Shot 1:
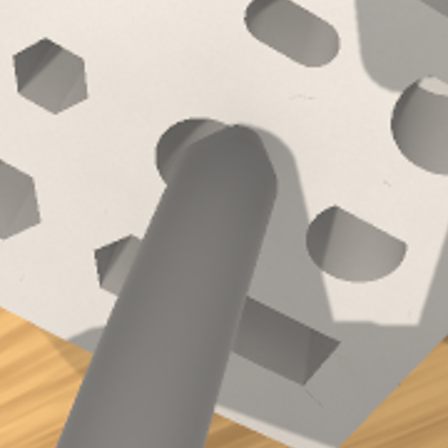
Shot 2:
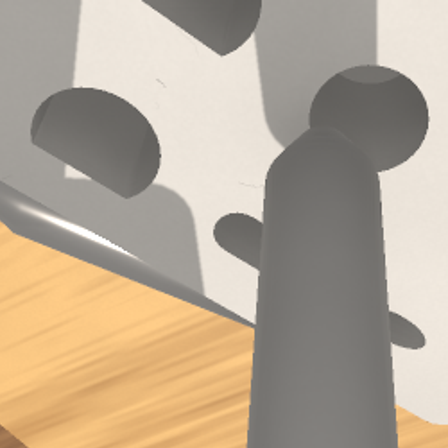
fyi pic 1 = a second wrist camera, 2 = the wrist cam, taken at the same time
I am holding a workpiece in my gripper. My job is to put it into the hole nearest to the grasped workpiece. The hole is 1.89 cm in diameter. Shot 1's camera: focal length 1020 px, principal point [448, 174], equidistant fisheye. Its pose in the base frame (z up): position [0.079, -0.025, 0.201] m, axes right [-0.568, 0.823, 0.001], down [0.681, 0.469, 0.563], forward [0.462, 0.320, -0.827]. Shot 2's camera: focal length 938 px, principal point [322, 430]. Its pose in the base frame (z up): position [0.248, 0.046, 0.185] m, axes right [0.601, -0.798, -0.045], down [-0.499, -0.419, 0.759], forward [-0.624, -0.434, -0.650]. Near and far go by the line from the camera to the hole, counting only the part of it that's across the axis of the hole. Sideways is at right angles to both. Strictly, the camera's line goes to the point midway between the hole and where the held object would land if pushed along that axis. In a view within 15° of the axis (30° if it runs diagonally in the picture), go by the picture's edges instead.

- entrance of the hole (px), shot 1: [205, 162]
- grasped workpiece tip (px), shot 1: [239, 146]
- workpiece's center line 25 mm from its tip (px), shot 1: [206, 234]
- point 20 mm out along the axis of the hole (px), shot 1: [182, 230]
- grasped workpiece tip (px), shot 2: [322, 150]
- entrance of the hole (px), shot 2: [368, 121]
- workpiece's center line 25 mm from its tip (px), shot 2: [322, 247]
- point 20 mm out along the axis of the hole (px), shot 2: [366, 197]
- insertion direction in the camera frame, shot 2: [0.05, -0.76, 0.65]
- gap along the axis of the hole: 1.7 mm
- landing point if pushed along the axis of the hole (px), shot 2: [322, 144]
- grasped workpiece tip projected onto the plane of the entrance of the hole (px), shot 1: [241, 140]
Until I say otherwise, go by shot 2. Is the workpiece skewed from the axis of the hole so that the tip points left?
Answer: yes
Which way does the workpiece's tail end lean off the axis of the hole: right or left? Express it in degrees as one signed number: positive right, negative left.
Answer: 3
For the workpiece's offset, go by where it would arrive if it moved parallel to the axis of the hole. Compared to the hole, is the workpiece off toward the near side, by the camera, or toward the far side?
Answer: Toward the far side, 4.5 mm.
